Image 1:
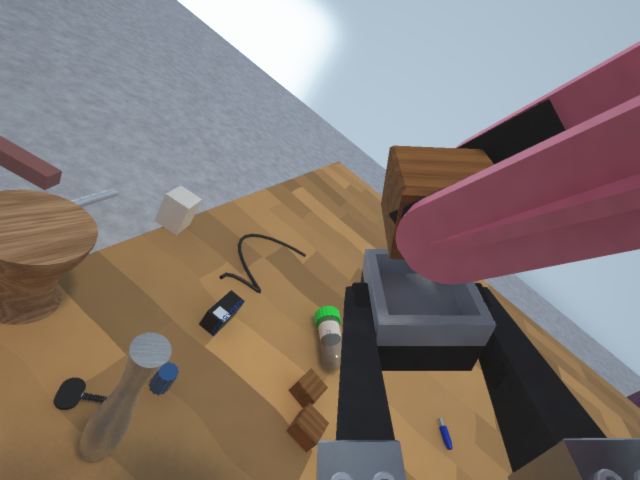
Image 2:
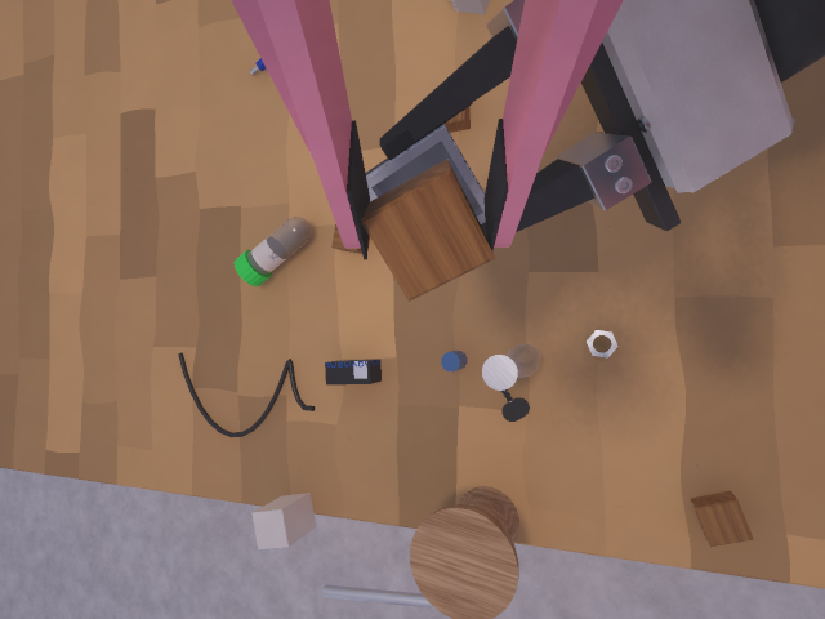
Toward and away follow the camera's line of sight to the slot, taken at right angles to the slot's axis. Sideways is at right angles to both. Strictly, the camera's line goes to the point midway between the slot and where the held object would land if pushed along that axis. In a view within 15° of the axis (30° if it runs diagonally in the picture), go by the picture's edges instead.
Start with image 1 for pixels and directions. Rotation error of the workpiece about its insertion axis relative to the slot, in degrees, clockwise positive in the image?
+4.1
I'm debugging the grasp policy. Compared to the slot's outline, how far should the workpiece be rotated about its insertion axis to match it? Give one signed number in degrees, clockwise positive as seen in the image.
-4.1°
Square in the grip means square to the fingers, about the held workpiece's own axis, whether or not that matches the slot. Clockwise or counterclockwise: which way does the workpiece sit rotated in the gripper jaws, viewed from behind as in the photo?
Counterclockwise
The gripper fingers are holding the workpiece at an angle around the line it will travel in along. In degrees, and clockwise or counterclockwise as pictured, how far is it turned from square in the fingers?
28.1 degrees, counterclockwise
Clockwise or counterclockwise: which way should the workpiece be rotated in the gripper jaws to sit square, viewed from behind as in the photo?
Clockwise
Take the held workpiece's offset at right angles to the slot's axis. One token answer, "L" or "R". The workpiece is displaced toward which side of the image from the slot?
L
